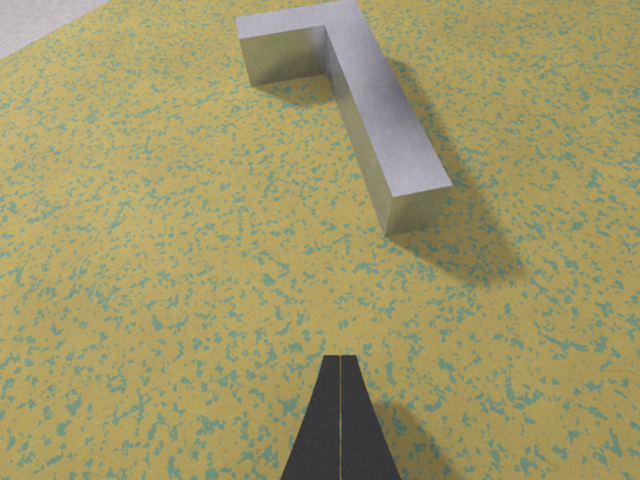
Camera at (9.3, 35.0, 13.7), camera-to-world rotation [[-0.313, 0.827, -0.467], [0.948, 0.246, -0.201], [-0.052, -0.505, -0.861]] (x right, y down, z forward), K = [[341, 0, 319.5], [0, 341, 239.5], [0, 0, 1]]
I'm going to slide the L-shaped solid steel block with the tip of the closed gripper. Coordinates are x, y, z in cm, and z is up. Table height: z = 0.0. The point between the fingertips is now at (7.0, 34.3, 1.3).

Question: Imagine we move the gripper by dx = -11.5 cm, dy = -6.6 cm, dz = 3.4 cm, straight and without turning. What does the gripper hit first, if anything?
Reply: Nothing
